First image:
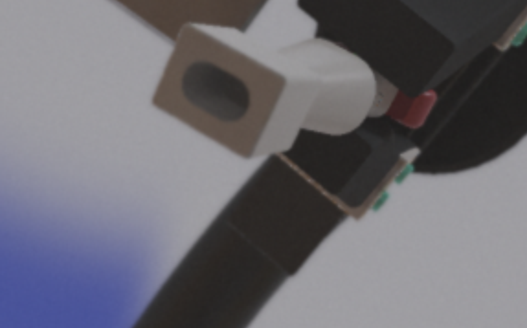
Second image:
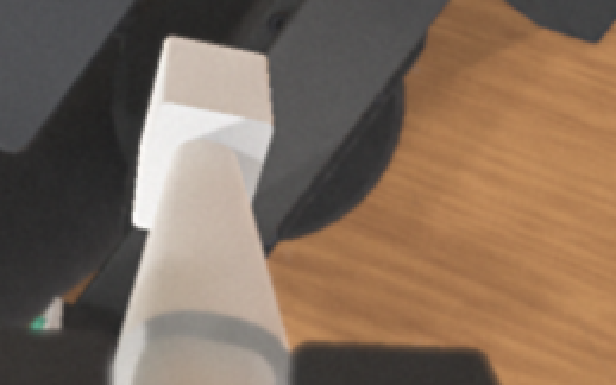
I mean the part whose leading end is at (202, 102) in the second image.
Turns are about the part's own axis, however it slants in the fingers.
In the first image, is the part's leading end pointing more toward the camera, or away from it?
Toward
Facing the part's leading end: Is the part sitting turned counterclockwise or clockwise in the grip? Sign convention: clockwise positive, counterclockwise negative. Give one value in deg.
-11
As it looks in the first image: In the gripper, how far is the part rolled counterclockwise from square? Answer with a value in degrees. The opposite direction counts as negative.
11
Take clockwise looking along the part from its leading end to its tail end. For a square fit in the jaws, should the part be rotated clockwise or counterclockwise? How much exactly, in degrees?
11° clockwise
